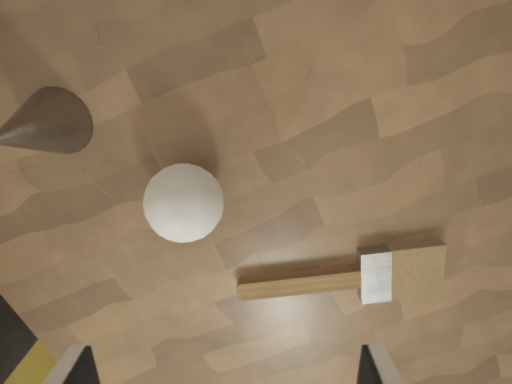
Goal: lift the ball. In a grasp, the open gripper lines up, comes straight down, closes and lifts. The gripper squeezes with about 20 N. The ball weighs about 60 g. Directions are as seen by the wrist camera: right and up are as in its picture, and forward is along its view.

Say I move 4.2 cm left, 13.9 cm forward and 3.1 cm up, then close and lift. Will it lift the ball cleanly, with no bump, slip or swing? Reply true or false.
true

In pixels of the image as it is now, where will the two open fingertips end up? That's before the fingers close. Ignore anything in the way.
(130, 226) and (243, 226)

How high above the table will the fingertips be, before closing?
3.2 cm

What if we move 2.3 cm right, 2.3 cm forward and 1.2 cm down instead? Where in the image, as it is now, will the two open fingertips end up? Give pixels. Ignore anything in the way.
(185, 368) and (399, 368)

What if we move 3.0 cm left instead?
(3, 368) and (263, 367)
